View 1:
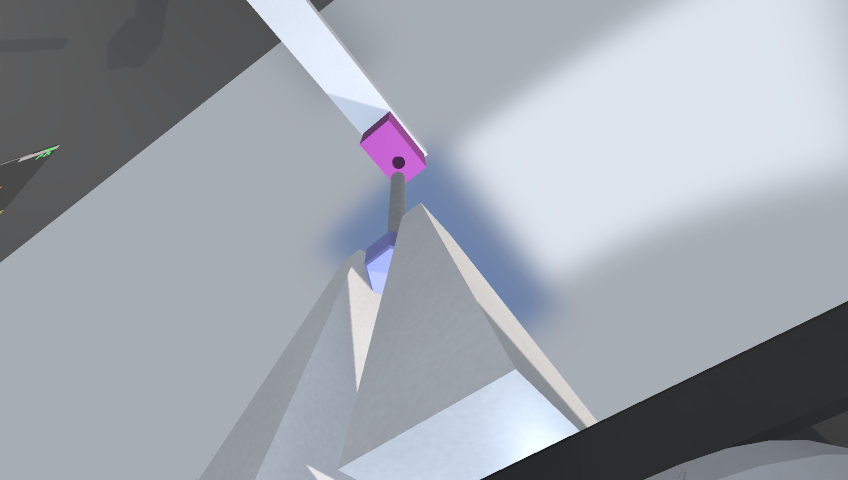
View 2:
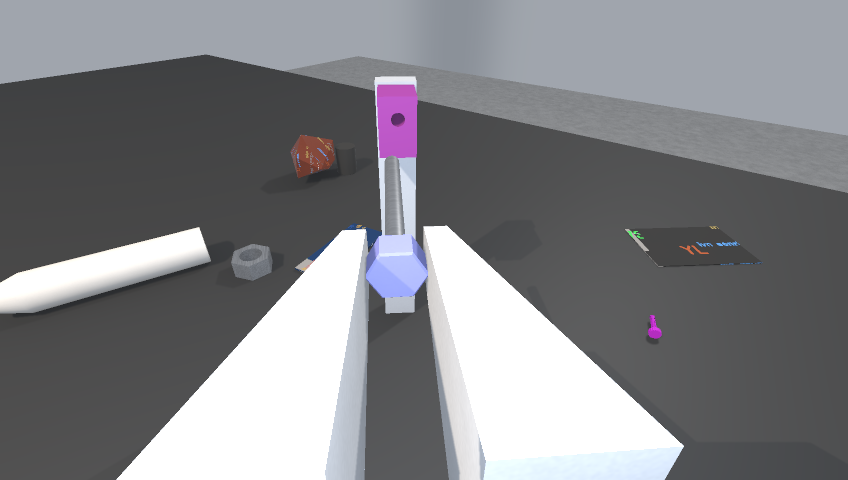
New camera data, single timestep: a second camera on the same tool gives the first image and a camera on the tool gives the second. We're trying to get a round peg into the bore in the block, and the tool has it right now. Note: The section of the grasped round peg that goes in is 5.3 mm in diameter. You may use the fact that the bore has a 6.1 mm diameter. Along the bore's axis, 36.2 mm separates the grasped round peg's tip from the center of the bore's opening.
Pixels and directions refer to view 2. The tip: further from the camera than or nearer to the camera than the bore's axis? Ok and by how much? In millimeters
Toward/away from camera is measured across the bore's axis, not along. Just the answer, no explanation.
Further, 3.8 mm

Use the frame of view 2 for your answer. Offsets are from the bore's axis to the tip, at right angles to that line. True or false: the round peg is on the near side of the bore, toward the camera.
False

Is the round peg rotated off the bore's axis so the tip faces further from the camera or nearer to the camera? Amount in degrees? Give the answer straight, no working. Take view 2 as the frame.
0.0°

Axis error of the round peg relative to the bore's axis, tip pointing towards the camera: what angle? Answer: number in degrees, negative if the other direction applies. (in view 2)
0.0

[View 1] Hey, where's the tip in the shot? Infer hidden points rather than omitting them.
x=398, y=177

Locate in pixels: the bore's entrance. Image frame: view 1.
x=398, y=162

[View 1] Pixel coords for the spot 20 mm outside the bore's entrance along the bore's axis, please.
x=398, y=177

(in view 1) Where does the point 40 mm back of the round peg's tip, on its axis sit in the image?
x=397, y=224

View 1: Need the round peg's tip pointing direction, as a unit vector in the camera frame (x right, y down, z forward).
[-0.03, -0.48, 0.88]

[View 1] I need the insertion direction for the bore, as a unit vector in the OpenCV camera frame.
[-0.03, -0.48, 0.88]

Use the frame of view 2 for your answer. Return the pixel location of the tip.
x=391, y=161

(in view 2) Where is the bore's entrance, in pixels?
x=397, y=119

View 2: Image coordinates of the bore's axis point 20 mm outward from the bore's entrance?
x=399, y=135

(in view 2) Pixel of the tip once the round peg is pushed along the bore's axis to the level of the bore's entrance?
x=390, y=129

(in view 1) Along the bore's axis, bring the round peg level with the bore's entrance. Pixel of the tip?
x=398, y=151
